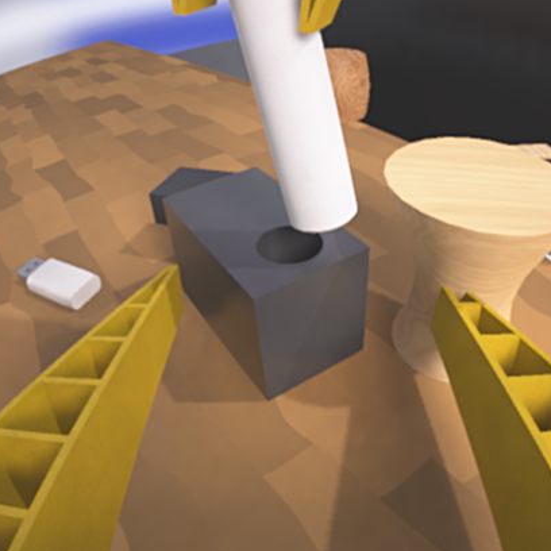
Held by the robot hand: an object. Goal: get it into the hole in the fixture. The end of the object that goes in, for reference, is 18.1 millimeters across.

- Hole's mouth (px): (289, 243)
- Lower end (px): (323, 216)
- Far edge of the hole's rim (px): (289, 225)
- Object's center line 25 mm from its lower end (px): (302, 129)
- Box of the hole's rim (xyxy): [256, 225, 323, 264]
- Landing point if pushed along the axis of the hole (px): (324, 248)
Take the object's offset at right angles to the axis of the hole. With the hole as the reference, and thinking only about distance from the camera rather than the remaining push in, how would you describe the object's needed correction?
Further from the camera
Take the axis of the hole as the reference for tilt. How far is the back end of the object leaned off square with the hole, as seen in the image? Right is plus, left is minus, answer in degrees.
-11°
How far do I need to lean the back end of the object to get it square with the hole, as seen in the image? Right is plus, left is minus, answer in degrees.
11°
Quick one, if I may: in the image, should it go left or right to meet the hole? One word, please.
left
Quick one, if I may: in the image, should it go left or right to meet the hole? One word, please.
left
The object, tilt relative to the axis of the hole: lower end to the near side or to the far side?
Near side
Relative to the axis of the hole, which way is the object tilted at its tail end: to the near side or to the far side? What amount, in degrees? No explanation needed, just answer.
4° to the far side
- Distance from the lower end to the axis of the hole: 10.1 mm
